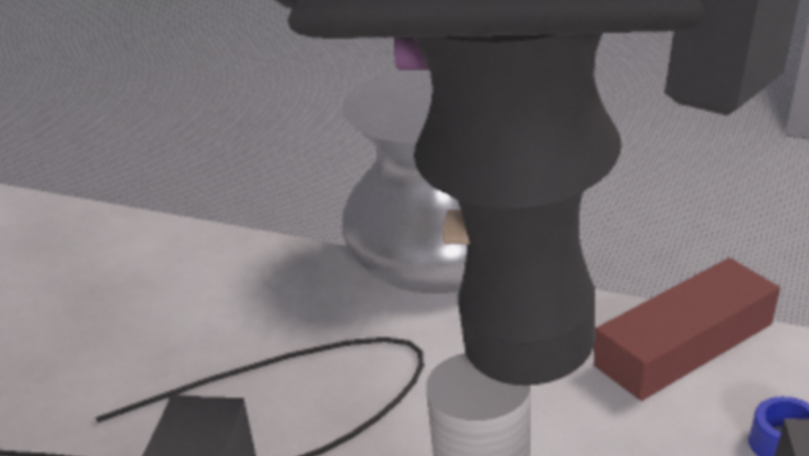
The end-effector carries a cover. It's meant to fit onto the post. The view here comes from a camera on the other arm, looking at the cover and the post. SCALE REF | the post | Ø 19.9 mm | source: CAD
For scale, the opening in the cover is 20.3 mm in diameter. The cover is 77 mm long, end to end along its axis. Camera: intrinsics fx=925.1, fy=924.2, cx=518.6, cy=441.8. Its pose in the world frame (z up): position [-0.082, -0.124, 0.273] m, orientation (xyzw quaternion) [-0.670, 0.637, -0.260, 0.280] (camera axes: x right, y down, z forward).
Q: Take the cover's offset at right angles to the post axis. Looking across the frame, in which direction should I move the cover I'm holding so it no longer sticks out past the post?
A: To the left.

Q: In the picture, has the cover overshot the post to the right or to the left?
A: It has overshot to the right.

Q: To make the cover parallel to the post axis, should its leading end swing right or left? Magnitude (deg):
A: left, 3°

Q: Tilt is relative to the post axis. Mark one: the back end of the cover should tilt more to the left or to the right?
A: right

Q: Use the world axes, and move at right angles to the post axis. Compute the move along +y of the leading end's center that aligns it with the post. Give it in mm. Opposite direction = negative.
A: 9.1

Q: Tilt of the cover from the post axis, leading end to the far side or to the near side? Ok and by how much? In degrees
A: far side, 5°

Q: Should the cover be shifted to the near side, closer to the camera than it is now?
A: Yes

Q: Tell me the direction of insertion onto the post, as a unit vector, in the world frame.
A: [0.00, 0.00, -1.00]

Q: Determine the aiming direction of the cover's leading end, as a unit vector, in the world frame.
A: [0.09, -0.04, -1.00]

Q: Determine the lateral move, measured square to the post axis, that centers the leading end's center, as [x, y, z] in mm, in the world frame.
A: [-11.0, 9.1, 0.0]

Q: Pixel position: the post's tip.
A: x=478, y=384

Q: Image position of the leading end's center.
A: x=529, y=339

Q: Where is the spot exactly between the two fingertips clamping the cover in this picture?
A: x=510, y=43

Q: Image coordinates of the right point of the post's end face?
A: x=530, y=383

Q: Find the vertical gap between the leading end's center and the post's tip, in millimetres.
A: 2.4 mm

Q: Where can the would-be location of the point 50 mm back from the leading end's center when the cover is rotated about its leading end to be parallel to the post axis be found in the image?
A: x=529, y=88

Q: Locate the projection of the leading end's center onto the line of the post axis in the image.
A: x=477, y=374

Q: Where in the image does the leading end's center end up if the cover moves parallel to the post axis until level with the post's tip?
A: x=529, y=348
